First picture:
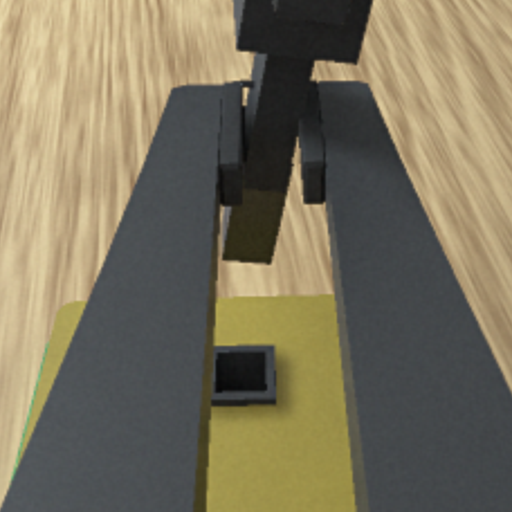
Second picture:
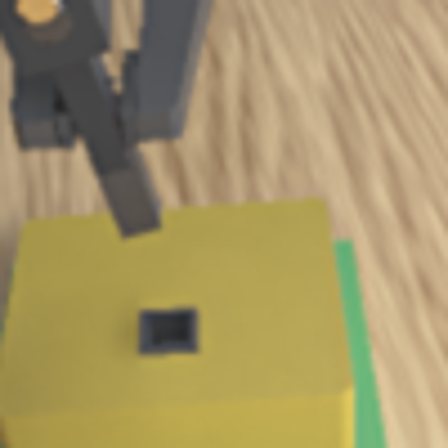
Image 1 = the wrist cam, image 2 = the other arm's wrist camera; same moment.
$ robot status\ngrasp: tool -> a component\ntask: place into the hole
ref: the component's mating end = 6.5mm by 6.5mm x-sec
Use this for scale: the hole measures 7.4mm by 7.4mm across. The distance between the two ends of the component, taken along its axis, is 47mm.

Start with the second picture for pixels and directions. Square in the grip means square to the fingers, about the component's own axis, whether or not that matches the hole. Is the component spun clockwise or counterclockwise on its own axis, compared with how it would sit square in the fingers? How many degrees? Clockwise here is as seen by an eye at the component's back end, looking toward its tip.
Counterclockwise, 3°
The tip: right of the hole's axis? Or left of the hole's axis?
Left
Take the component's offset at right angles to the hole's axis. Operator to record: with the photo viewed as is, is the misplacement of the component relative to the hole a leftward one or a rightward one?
Leftward
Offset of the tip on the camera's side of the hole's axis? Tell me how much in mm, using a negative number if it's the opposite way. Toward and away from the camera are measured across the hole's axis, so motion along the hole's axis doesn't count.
0.6
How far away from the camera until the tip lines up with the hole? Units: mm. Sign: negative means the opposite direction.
0.6
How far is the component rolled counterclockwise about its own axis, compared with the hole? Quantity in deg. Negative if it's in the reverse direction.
3
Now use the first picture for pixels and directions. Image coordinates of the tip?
(245,246)
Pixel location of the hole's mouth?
(240,371)
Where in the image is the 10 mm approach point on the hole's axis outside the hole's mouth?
(238,322)
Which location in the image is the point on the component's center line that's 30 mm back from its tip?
(285,46)
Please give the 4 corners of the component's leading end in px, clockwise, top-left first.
(220,228), (268,232), (271,265), (221,261)
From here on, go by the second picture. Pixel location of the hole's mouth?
(168,328)
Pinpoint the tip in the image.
(142,222)
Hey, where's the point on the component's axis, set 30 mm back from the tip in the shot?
(74,54)
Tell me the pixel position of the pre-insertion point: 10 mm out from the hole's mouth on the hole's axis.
(161,282)
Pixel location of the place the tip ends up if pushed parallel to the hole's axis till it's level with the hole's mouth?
(159,331)
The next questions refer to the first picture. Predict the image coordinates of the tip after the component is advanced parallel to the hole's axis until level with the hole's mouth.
(251,366)
